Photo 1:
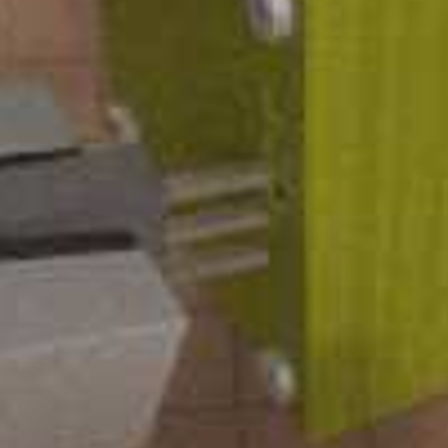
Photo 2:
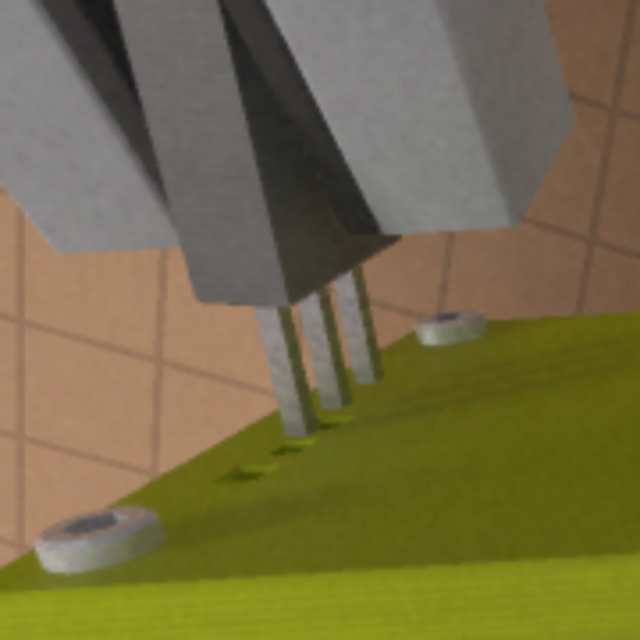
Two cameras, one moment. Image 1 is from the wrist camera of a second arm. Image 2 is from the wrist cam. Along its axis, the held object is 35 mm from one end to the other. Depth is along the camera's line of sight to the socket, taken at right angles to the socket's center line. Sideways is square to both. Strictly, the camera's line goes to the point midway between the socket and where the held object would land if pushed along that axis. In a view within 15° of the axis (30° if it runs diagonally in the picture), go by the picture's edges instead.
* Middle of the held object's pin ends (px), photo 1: (268, 212)
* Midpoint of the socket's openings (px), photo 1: (273, 149)
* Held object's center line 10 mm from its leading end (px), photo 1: (162, 233)
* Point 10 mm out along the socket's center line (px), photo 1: (169, 187)
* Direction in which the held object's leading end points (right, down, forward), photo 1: [0.95, -0.24, 0.22]
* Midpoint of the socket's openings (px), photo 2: (288, 447)
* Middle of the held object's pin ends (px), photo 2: (337, 405)
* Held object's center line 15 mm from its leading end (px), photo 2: (293, 209)
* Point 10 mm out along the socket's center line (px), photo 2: (240, 310)
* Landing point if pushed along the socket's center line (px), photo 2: (340, 413)
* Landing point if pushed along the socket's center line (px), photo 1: (275, 209)
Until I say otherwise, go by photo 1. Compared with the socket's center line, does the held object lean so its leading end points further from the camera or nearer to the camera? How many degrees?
1.8° nearer
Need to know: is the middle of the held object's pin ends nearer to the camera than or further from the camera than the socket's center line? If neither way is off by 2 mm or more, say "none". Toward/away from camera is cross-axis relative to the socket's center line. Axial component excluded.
Further
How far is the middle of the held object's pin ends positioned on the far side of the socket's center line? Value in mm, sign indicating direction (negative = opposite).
+5.5
